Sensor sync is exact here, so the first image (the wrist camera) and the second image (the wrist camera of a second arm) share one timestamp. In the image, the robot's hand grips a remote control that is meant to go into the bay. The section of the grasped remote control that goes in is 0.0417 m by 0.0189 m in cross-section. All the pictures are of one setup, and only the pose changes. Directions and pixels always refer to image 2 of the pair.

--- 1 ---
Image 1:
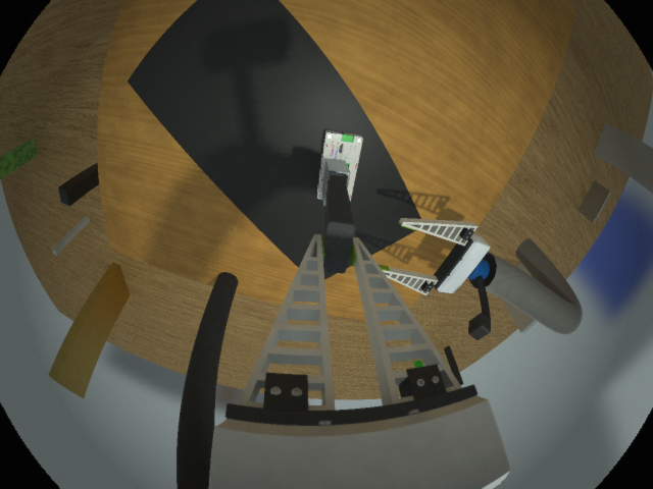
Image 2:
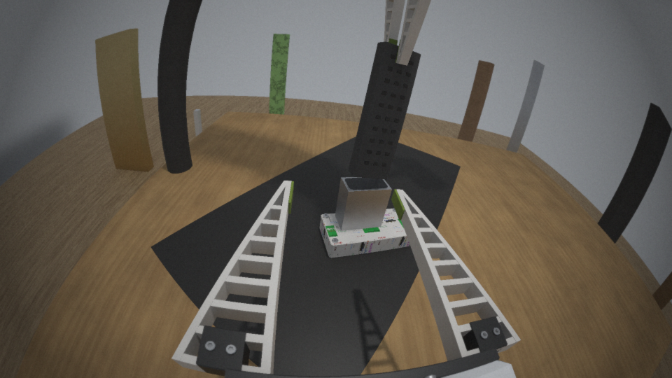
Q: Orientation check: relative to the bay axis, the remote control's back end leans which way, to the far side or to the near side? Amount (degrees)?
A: 8° to the far side
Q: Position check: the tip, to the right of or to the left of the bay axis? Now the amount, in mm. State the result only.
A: 0.5 mm left
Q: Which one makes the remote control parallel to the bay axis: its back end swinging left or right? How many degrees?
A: 3° left
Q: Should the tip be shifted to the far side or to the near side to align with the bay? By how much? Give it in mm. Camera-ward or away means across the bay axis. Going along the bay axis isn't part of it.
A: 2.8 mm to the near side
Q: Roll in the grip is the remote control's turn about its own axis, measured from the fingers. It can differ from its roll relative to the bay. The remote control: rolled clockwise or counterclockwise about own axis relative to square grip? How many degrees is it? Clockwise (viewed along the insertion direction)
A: 0°
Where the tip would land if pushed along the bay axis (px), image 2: [366, 181]
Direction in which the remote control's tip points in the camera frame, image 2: [-0.20, 0.88, 0.43]

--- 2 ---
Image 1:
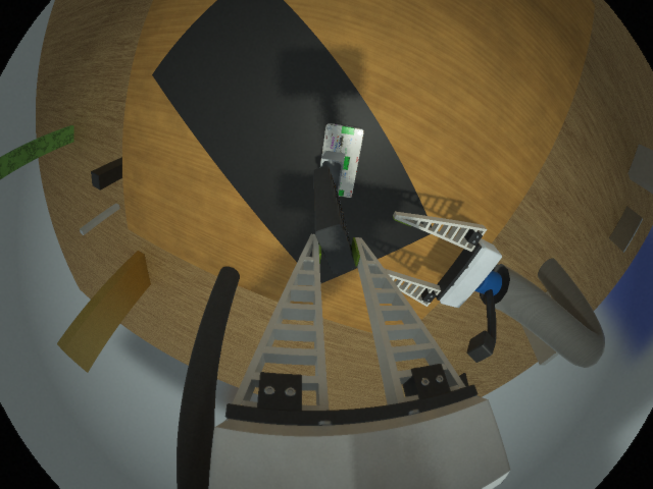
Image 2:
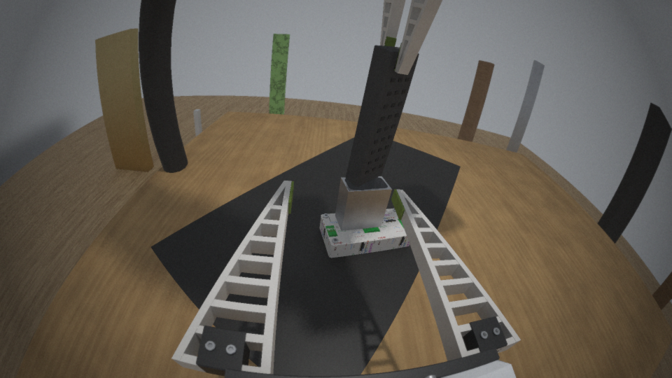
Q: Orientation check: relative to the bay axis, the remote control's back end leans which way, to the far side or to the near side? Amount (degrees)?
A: 9° to the near side
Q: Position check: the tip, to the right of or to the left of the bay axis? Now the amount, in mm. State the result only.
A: 4.1 mm left
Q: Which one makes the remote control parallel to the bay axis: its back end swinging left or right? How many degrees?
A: 3° left
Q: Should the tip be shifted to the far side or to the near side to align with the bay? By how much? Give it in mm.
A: 1.7 mm to the near side
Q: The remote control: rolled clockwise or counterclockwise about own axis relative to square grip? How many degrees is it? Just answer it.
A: 26° counterclockwise
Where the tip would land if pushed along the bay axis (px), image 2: [363, 181]
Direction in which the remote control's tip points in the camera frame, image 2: [-0.15, 0.73, 0.67]

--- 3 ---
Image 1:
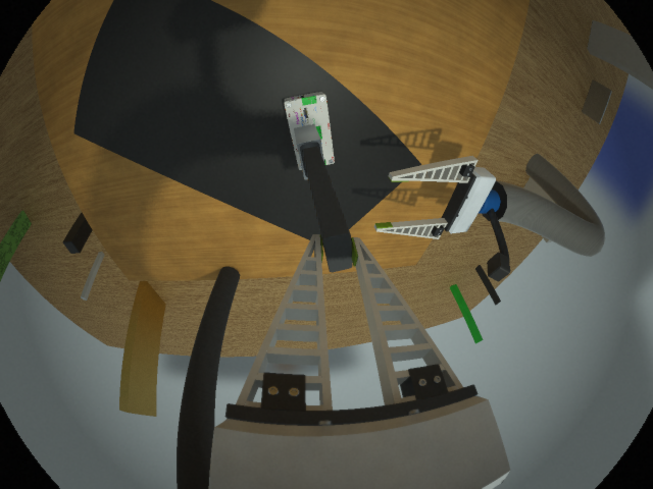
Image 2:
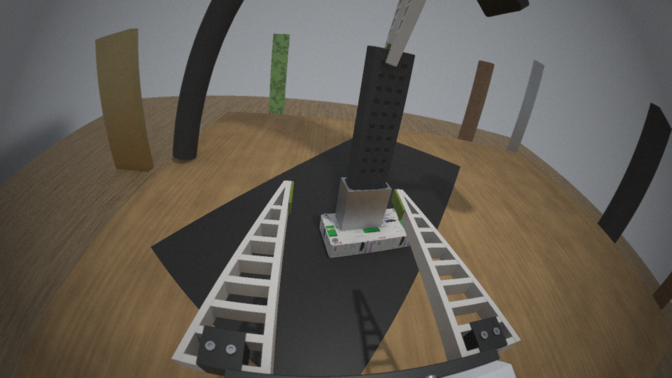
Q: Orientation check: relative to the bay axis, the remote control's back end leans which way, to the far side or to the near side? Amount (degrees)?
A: 0°
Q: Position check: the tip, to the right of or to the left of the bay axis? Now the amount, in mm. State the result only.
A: 1.2 mm left
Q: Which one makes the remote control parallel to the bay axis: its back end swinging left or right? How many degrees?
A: 0°
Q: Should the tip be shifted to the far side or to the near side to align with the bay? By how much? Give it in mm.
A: 0.6 mm to the far side
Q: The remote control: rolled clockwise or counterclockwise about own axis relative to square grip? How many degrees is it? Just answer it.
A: 15° counterclockwise
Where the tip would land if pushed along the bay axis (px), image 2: [365, 183]
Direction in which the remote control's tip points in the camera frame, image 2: [-0.12, 0.83, 0.54]
